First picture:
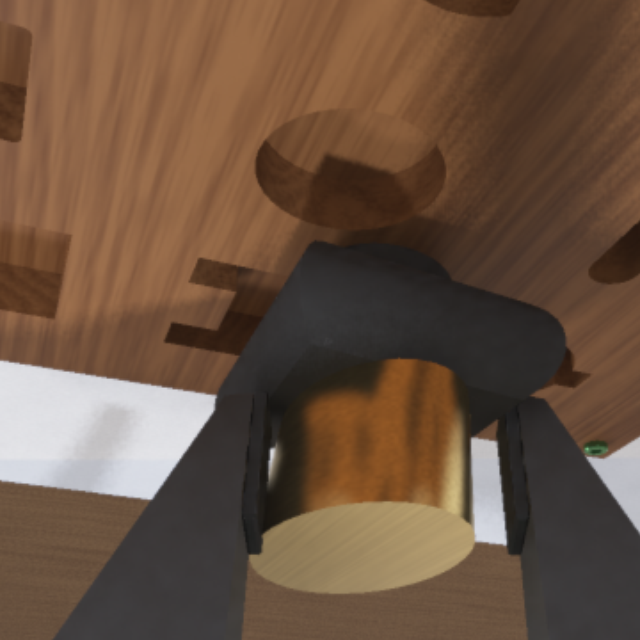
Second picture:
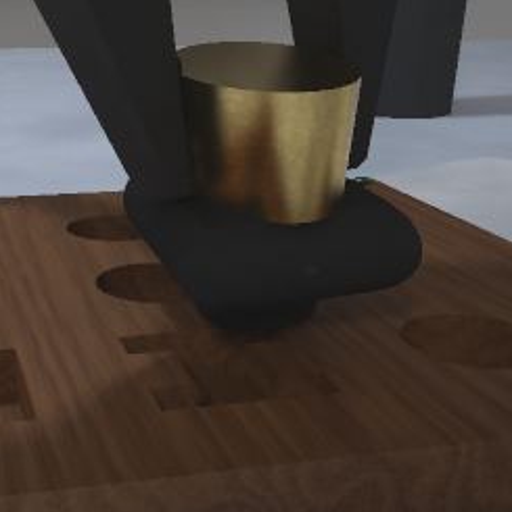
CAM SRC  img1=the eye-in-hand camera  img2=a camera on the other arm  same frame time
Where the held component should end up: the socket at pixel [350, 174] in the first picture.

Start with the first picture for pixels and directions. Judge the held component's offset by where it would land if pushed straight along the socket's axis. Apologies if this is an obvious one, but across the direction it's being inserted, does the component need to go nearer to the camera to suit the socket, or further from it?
nearer
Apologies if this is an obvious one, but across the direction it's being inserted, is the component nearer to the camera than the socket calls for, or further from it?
further
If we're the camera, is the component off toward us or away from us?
away from us
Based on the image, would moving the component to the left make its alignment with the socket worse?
No
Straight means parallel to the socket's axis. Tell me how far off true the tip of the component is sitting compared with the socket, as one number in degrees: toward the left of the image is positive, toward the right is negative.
-5°
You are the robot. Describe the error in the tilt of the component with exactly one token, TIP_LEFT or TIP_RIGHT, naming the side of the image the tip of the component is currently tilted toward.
TIP_RIGHT
